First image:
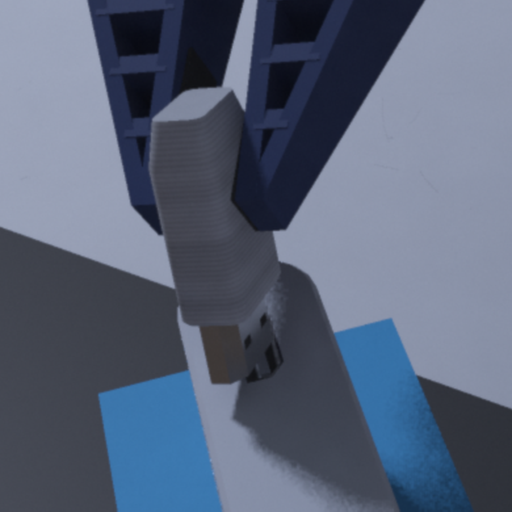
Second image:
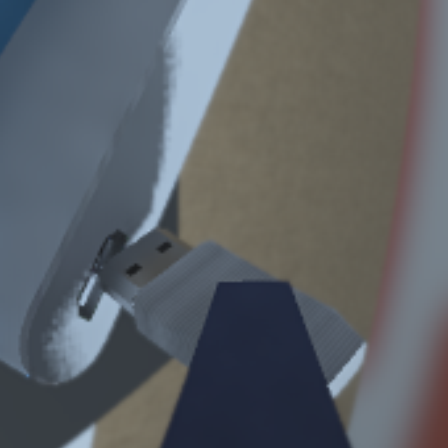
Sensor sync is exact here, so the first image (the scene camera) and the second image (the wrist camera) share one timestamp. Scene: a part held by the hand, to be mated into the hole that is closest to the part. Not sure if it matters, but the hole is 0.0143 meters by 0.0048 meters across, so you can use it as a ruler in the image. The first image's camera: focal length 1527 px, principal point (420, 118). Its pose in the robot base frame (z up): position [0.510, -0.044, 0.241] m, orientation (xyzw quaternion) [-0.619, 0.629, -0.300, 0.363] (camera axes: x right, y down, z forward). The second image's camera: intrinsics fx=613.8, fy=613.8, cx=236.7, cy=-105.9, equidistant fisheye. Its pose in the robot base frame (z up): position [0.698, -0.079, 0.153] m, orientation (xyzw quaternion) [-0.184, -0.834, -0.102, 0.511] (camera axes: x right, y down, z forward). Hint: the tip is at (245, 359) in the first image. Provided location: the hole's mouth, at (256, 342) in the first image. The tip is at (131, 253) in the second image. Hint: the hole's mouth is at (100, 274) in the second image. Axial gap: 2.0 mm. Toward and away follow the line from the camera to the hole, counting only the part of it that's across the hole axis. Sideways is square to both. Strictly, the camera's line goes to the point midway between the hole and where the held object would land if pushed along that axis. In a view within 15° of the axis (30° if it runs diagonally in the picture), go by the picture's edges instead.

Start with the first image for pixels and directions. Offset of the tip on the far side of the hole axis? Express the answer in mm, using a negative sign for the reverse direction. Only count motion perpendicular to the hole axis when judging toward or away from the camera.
-5.1
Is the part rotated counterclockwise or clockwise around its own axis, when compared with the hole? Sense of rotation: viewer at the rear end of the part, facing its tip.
Clockwise
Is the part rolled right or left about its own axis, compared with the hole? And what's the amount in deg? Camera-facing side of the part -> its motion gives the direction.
Left, 29°
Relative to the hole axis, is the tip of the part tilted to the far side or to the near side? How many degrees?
Near side, 16°
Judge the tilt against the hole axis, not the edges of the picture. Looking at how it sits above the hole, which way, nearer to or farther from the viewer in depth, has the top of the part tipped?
Away from the viewer
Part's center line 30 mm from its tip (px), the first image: (202, 152)
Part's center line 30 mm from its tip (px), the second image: (294, 360)
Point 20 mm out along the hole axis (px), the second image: (220, 315)
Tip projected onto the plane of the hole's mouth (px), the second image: (120, 249)
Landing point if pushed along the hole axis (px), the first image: (248, 370)
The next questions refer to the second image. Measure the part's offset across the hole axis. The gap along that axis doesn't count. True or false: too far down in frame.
False
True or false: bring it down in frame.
True
